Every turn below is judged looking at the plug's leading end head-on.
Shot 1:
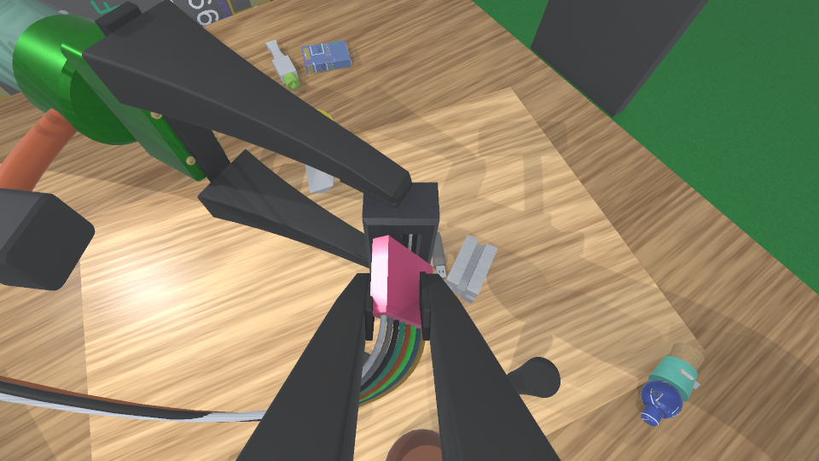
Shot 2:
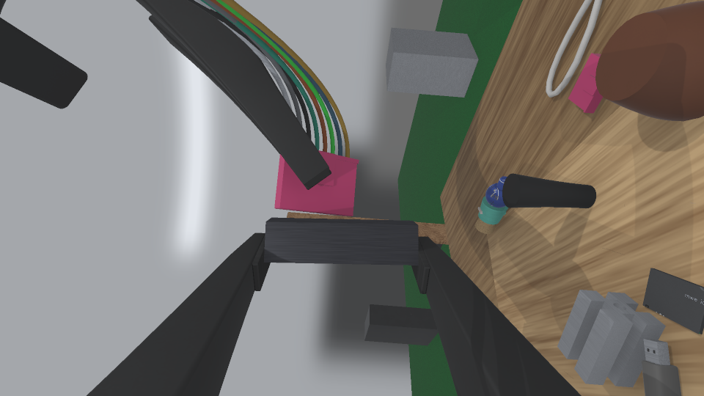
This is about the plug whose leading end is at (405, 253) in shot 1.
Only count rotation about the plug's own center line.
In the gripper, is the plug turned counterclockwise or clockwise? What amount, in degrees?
Clockwise, 31°
